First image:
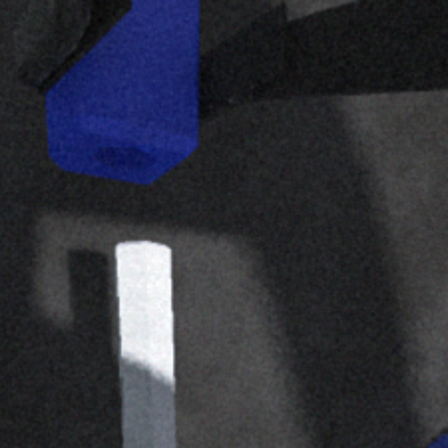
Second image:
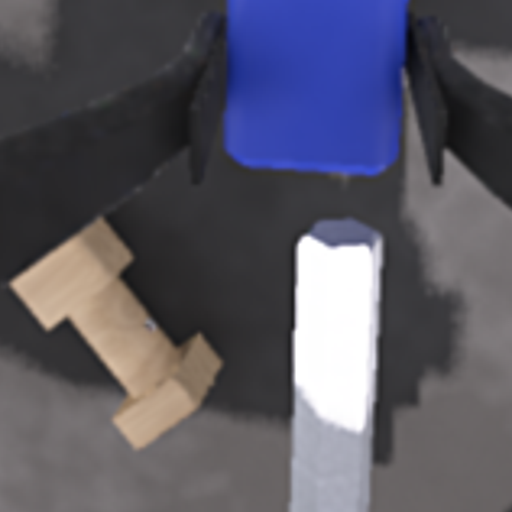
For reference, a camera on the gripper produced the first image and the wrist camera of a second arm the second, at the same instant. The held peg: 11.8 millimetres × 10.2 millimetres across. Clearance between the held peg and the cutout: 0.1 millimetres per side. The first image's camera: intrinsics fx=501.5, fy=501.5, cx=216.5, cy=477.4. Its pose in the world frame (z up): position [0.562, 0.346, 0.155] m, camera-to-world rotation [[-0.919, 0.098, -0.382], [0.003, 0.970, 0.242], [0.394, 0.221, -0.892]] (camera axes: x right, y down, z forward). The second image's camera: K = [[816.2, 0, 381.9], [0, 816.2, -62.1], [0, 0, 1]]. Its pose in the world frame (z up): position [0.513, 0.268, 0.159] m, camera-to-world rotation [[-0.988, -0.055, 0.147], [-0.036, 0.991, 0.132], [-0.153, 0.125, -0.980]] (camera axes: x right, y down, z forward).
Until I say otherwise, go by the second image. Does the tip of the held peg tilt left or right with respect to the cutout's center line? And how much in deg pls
0 degrees

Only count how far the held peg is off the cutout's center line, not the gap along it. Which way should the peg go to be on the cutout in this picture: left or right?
left

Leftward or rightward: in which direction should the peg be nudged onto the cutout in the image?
Leftward

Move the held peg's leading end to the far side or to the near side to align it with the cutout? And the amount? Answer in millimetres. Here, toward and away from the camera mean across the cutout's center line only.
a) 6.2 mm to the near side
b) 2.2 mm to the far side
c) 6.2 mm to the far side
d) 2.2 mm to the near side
d

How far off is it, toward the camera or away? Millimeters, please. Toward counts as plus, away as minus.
-2.2 mm

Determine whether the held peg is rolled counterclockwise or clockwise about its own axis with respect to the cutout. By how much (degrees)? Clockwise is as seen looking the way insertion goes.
counterclockwise, 12 degrees
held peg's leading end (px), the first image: [141, 247]
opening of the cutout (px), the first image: [124, 158]
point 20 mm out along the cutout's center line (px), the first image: [127, 276]
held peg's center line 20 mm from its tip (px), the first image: [145, 352]
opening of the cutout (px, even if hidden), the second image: [316, 145]
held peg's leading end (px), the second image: [341, 233]
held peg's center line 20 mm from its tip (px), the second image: [336, 365]
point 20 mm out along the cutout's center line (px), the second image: [311, 280]
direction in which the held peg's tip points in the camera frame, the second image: [0.05, -0.99, -0.10]
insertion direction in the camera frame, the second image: [0.05, -0.99, -0.15]
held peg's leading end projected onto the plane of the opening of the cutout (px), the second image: [345, 139]
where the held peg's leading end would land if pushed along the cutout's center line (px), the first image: [139, 166]
